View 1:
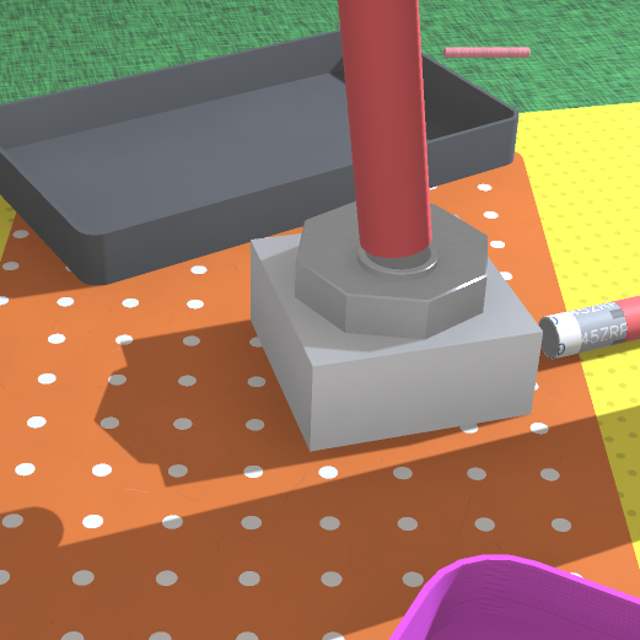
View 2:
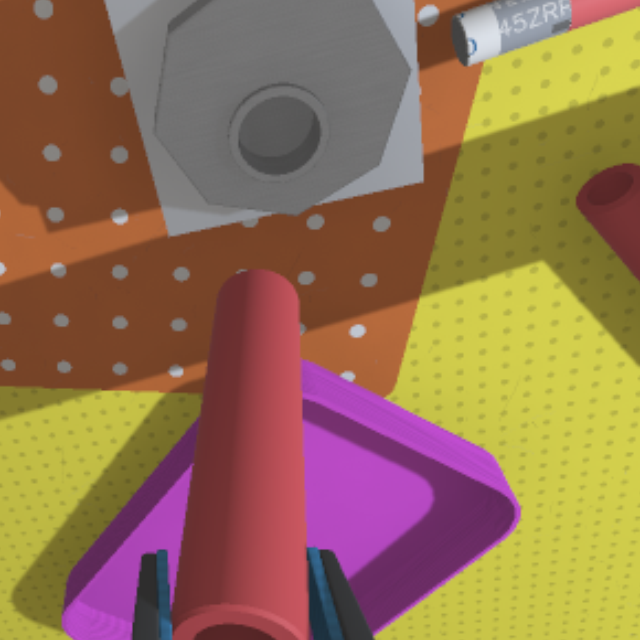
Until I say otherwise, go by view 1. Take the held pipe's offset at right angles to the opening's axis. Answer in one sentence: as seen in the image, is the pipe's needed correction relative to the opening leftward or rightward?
Its needed correction is rightward.
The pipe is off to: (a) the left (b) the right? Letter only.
a
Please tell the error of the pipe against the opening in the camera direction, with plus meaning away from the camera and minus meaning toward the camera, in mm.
-42.8 mm
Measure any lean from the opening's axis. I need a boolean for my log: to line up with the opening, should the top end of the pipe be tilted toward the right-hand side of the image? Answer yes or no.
yes
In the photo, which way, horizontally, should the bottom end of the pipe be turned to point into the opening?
Left
